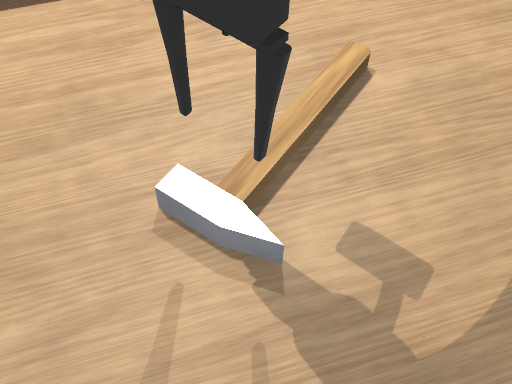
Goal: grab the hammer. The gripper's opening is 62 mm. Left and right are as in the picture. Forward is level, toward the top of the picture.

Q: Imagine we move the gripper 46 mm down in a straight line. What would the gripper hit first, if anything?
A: Nothing
